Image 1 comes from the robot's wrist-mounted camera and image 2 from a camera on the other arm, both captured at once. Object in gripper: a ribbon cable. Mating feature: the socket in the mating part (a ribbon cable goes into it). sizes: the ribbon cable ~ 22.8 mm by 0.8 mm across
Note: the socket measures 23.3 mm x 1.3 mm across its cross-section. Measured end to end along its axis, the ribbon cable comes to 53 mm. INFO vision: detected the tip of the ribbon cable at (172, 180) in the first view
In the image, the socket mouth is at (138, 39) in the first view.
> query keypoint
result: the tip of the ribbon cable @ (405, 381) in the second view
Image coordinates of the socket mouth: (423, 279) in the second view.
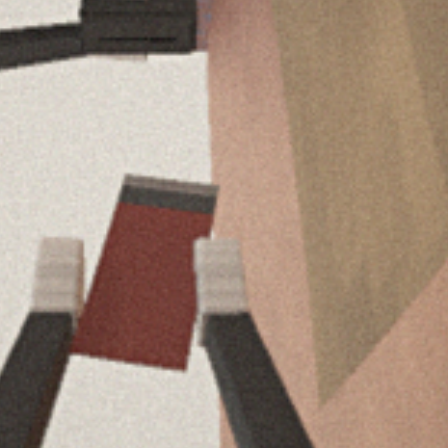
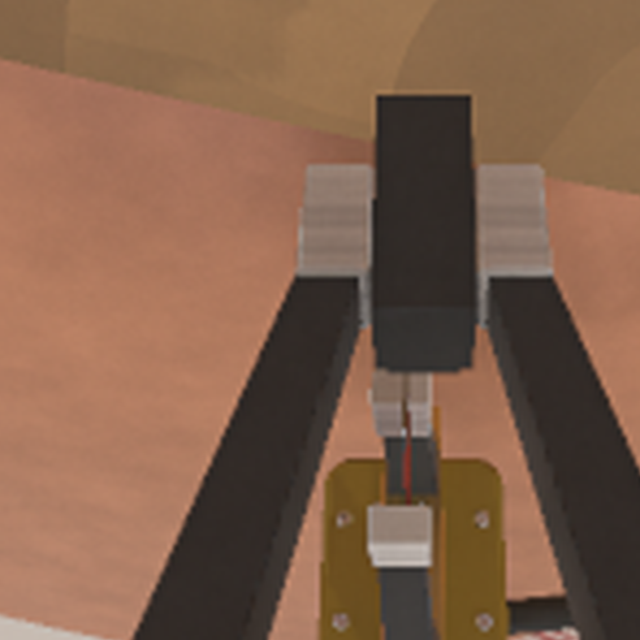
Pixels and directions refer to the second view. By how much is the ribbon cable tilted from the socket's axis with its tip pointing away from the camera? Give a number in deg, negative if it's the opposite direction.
11
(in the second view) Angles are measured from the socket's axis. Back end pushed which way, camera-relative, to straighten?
Away from the camera.
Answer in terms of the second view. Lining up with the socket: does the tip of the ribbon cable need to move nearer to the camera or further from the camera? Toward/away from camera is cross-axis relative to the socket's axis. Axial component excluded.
Nearer
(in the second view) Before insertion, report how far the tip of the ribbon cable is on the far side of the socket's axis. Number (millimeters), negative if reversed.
8.6
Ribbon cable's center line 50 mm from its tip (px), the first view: (130, 351)
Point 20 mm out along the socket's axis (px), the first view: (137, 77)
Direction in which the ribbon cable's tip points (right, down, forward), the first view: [0.17, -0.63, 0.76]
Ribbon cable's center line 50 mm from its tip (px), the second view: (409, 497)
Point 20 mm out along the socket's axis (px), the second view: (423, 335)
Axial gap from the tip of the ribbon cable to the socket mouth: 58.4 mm
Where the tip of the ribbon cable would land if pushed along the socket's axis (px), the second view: (400, 234)
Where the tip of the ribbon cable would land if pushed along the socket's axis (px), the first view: (166, 50)
